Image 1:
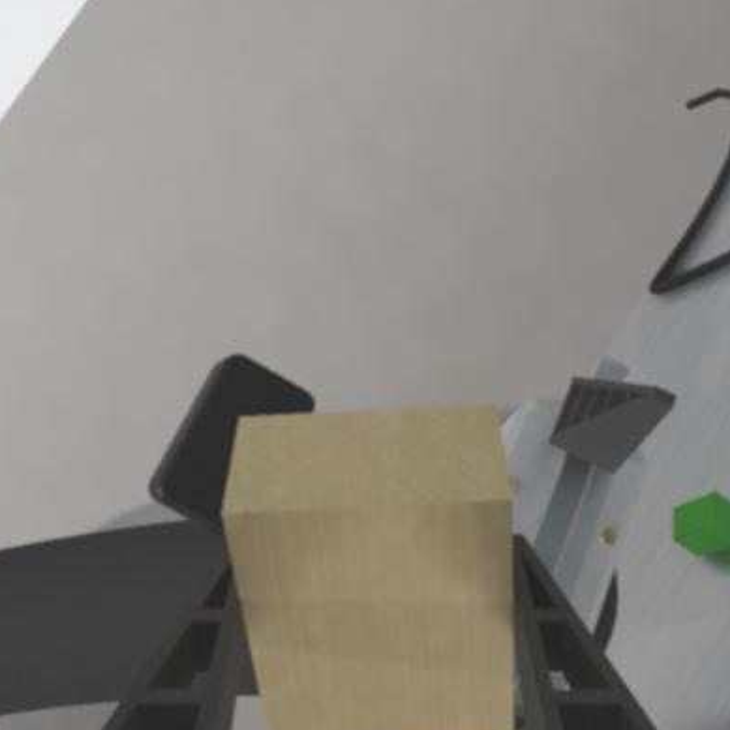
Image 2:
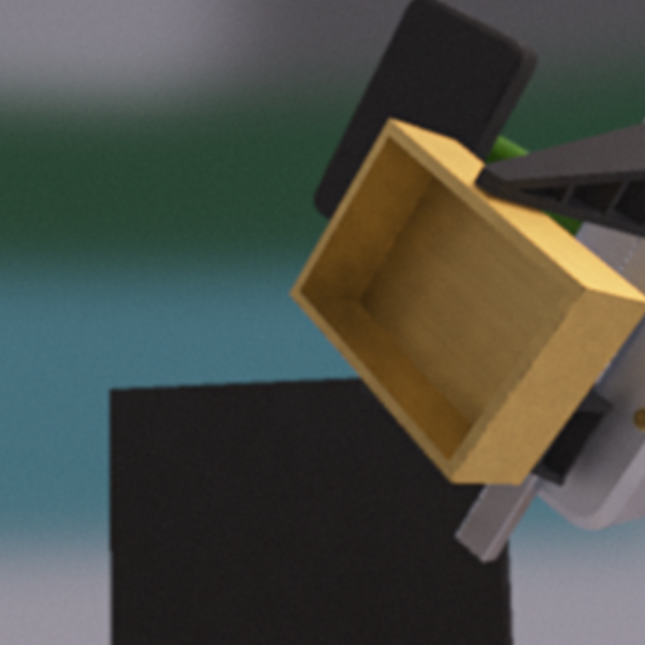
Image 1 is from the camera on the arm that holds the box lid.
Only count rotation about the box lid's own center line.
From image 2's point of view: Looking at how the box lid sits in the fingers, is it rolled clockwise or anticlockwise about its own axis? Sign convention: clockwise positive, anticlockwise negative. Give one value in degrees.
+4
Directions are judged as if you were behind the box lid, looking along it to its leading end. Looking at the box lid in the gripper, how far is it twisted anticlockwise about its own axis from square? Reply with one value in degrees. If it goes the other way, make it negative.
+4
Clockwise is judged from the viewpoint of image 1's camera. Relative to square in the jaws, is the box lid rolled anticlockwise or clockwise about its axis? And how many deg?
anticlockwise, 4°
